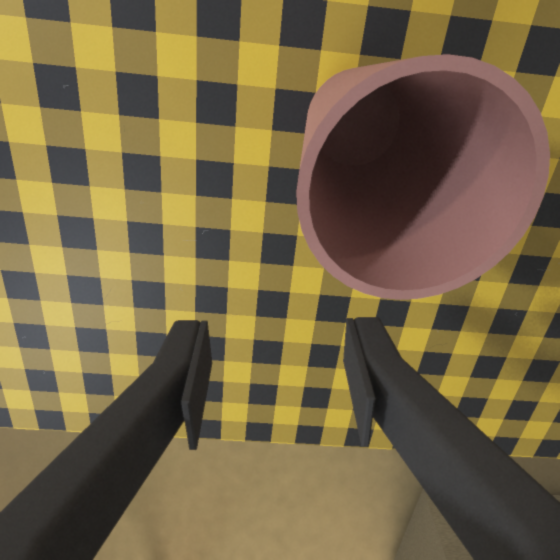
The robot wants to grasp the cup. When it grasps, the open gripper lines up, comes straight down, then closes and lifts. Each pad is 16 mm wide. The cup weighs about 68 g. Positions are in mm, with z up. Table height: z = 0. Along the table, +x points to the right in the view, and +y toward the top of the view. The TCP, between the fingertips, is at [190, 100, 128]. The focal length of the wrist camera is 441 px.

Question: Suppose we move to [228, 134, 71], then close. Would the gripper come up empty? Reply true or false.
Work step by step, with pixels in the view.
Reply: Open fingertips: [326, 169] and [433, 168]
Their height above the table: 71 mm
Way in: a finger hits the cup at [316, 232].
Answer: true

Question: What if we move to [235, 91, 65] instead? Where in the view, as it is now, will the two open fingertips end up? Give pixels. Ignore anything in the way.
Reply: [336, 265] and [428, 264]

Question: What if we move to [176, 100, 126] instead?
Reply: [163, 337] and [295, 335]

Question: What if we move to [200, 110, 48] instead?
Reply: [253, 208] and [342, 207]

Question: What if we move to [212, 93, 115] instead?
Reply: [285, 332] and [405, 330]
